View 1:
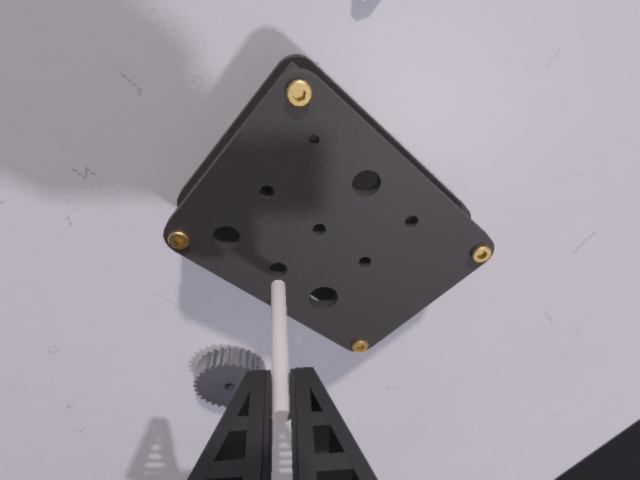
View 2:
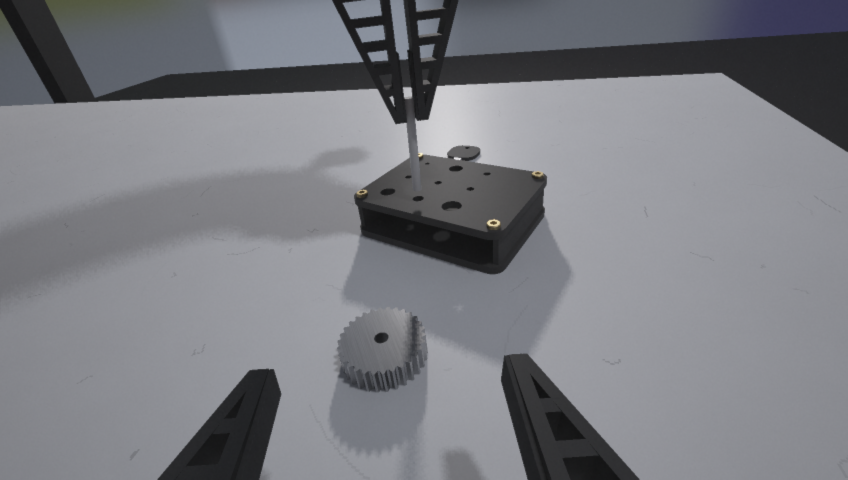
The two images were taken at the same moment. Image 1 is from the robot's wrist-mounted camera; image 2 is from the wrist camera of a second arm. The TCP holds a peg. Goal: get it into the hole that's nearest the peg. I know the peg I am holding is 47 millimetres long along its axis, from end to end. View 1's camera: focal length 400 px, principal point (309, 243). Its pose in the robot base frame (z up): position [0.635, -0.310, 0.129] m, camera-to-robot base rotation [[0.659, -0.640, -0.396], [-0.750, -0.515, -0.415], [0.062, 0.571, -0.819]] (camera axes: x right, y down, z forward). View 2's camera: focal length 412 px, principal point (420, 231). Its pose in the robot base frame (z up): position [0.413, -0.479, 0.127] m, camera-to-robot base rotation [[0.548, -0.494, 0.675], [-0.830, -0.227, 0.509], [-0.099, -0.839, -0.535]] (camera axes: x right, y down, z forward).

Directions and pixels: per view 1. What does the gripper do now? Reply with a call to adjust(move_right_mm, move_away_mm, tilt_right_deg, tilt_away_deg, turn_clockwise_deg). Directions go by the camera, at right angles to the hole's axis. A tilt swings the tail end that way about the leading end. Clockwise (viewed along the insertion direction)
adjust(0.0, -1.5, -1, 2, 0)
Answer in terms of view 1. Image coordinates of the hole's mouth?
(278, 269)
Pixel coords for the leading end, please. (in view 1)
(278, 285)
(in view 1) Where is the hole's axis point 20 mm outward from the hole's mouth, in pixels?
(277, 312)
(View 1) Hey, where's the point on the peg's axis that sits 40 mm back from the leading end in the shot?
(281, 390)
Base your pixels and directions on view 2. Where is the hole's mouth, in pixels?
(418, 198)
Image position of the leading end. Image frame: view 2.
(417, 189)
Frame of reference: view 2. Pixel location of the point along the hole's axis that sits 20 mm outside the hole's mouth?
(414, 163)
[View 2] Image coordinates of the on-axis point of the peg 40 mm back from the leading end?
(409, 112)
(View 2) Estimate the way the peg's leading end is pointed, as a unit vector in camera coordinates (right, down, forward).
[0.08, 0.86, 0.50]
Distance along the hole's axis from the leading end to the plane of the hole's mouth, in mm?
6.1 mm
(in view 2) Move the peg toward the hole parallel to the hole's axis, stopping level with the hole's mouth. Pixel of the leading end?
(418, 199)
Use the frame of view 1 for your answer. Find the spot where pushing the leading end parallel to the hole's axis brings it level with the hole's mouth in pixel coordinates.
(278, 273)
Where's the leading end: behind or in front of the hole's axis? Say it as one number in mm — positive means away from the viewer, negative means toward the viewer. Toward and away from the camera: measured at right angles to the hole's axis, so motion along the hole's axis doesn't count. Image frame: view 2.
-1.5
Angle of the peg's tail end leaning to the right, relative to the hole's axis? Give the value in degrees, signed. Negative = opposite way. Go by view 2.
+1
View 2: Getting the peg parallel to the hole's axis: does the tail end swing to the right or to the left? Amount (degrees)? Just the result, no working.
Left, 1 deg
